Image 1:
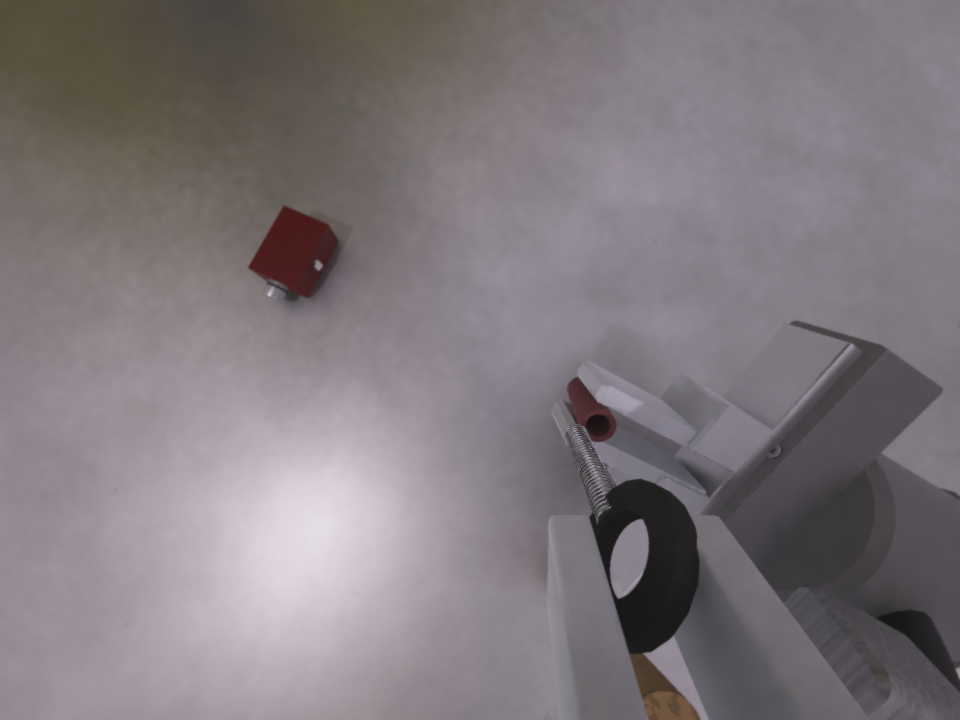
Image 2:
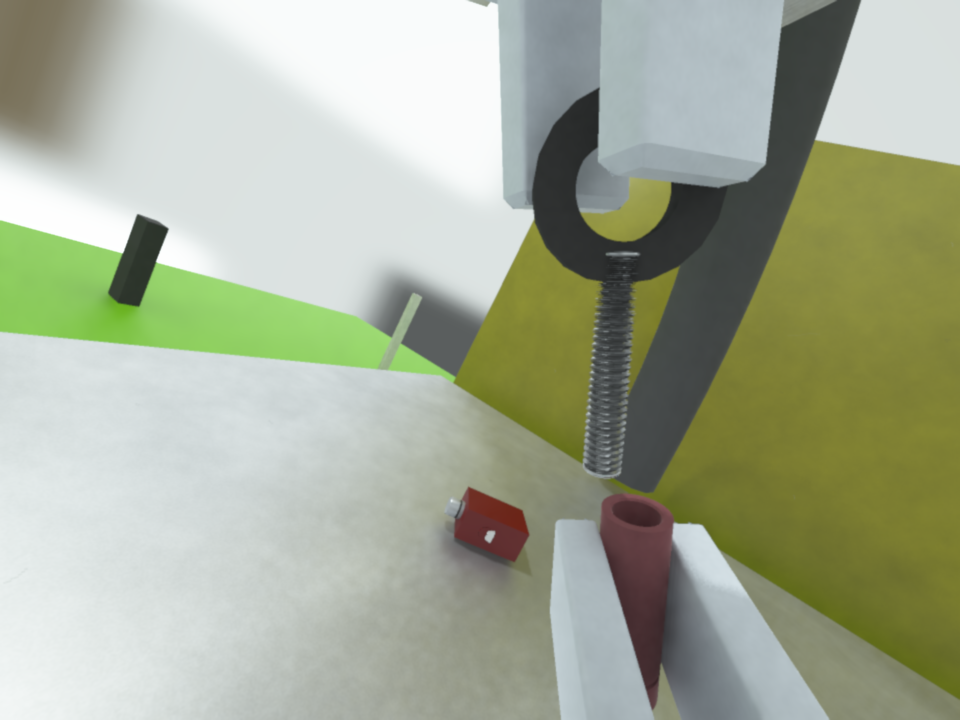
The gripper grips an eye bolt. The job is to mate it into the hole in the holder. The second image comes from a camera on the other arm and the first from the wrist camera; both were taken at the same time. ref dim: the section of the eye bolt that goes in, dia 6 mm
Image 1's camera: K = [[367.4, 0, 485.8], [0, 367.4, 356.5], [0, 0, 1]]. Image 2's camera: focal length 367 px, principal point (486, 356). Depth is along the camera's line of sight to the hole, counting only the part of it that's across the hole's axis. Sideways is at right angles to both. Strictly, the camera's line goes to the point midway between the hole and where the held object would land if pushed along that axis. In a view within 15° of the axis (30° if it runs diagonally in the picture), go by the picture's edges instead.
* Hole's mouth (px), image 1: (598, 426)
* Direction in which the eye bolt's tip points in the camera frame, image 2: [-0.01, 0.98, 0.21]
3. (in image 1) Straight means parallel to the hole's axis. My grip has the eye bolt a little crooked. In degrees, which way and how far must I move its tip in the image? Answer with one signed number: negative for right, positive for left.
-2°
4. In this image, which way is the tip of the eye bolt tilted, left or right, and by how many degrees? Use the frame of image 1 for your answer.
Left, 2 degrees
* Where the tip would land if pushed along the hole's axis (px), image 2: (600, 490)
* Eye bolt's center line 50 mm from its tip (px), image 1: (649, 608)
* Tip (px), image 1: (576, 433)
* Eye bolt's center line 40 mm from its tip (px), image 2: (623, 198)
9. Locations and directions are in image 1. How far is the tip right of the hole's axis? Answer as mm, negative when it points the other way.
-6.3
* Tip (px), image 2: (601, 469)
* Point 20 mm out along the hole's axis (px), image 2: (646, 375)
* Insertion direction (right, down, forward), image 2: [0.00, 0.99, 0.16]
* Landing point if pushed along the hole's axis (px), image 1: (574, 427)
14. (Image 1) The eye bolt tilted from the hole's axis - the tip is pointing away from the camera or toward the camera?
Toward
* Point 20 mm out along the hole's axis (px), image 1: (617, 466)
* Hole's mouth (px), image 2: (636, 511)
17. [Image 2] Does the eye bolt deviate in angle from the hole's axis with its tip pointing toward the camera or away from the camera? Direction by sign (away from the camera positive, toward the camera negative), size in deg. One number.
3
